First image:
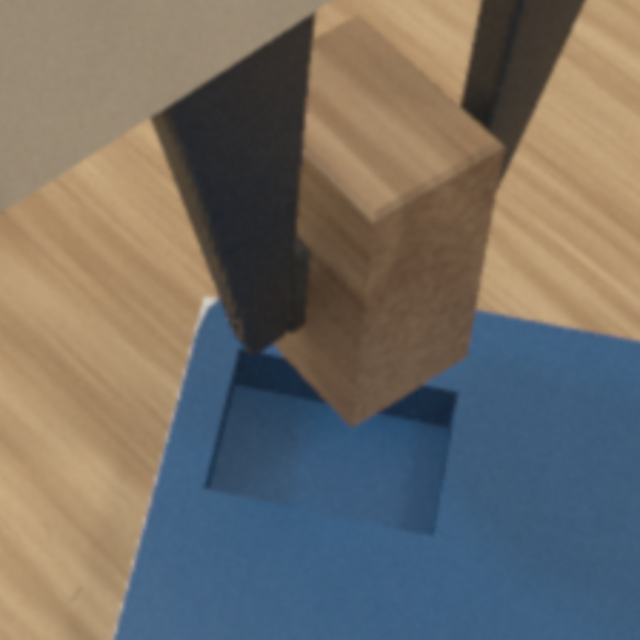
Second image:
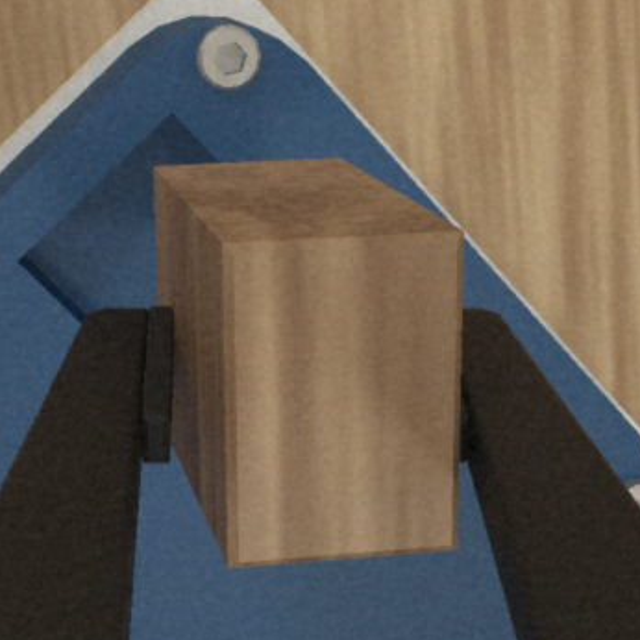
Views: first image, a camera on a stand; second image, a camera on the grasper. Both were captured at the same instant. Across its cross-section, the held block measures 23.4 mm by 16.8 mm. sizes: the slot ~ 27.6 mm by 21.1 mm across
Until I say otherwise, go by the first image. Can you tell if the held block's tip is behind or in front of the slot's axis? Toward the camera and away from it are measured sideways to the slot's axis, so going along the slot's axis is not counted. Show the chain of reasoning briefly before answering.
The first image: tip at (345, 328), slot at (333, 439)
The second image: tip at (248, 289), slot at (188, 283)
Let g be the gap along the axis, d the offset away from the first image's camera, and s the offset to the right in the first image
s ≈ -0.7 mm
In the first image it looks 12.9 mm out along the axis: 0.55 g + 0.84 d = 12.9
In the second image it looks 4.2 mm across the axis (right is positive): 0.98 d + 0.22 s = 4.2
Solving: g = 16.7 mm, d = 4.4 mm
Answer: behind

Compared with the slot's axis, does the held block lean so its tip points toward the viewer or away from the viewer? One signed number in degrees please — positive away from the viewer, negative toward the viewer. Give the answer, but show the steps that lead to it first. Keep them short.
Tip at (345, 328)
30 mm back along its center line: (361, 155)
If it were straight, that would be at (372, 159)
The difference has a component of 3.4 px away from the viewer
At about 7.28 px/mm, that's 3.4 / 7.28 = 0.5 mm
Its tail end leans asin(0.5 / 30) = 1° that way, so its tip points toward the viewer
Answer: -1

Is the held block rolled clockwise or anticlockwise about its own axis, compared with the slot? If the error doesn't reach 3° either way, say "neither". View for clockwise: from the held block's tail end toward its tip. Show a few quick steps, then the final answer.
Across its tip, its midline runs from (291, 360) to (397, 297)
Matched to the slot, that would run from (333, 381) to (356, 277)
So it's rolled about 42° clockwise
Answer: clockwise

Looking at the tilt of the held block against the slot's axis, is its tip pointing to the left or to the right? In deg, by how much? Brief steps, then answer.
Tip at (345, 328)
30 mm back along its center line: (361, 155)
If it were straight, that would be at (372, 159)
The difference has a component of 11.6 px to the left
At about 9.67 px/mm, that's 11.6 / 9.67 = 1.2 mm
Its tail end leans asin(1.2 / 30) = 2° that way, so its tip points to the right
Answer: right, 2°
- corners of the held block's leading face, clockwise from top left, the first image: (234, 298), (338, 238), (458, 359), (352, 424)
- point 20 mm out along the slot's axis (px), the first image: (349, 343)
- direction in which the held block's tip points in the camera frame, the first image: [0.03, 0.61, 0.79]
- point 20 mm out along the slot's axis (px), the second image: (226, 339)
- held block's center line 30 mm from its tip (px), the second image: (323, 378)
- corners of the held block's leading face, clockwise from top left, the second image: (160, 172), (331, 164), (331, 400), (166, 411)
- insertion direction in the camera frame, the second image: [-0.18, -0.29, 0.94]
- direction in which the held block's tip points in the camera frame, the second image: [-0.16, -0.25, 0.95]
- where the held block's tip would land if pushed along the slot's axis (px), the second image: (214, 246)
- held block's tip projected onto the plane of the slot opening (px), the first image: (332, 408)
